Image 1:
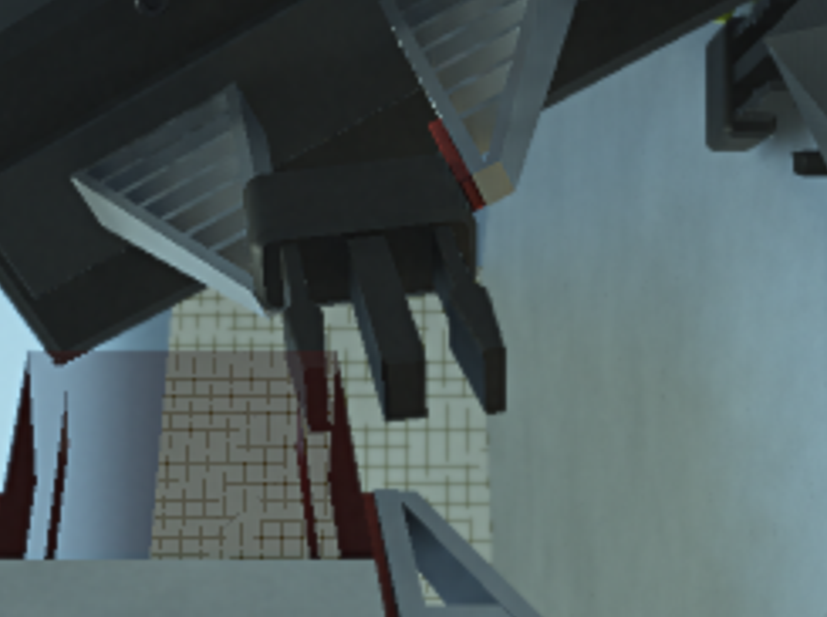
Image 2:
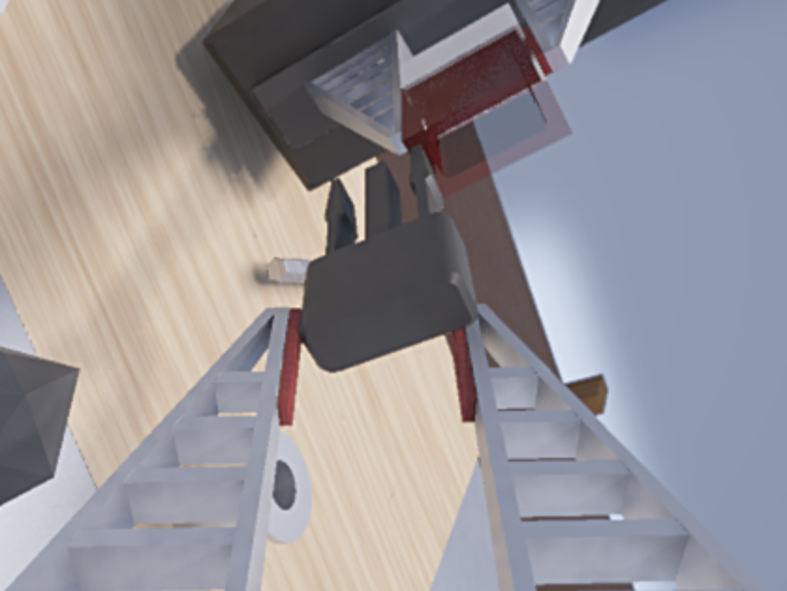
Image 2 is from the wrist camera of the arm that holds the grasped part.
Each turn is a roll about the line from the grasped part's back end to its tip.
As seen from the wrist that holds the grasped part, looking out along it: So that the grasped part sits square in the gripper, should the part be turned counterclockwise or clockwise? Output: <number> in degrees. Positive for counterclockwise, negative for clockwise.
-24
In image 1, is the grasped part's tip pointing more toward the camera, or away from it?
toward
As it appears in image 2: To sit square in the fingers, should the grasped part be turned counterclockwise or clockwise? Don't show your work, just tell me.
clockwise
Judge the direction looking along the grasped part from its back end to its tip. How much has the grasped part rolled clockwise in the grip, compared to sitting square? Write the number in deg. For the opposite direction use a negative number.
-24
